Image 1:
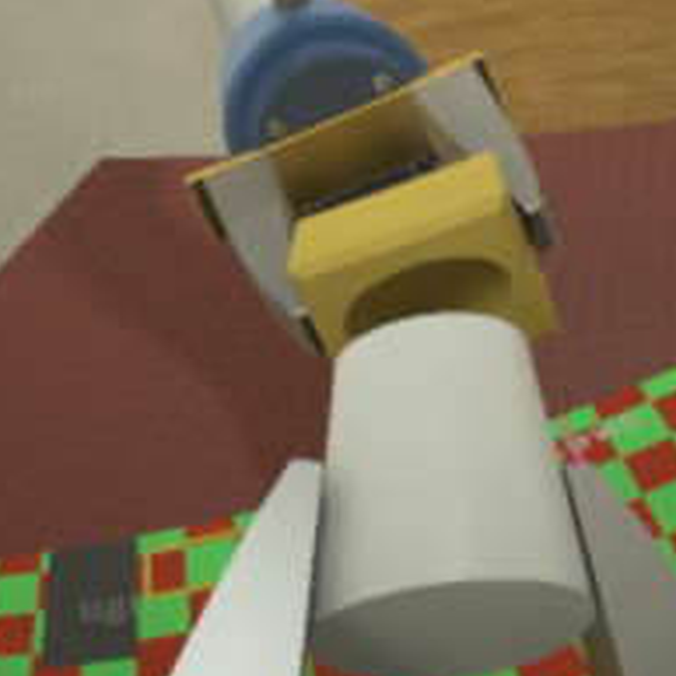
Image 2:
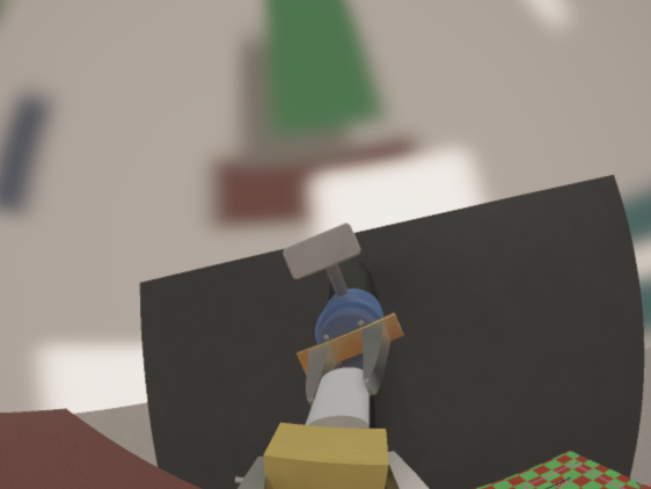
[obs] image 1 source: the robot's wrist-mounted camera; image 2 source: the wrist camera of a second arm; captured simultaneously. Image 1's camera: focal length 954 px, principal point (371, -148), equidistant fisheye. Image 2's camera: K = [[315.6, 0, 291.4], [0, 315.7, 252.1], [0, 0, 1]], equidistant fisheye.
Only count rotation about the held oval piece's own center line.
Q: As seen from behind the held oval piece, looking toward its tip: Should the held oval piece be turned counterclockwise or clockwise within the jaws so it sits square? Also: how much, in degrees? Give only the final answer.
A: Clockwise, 12.6°
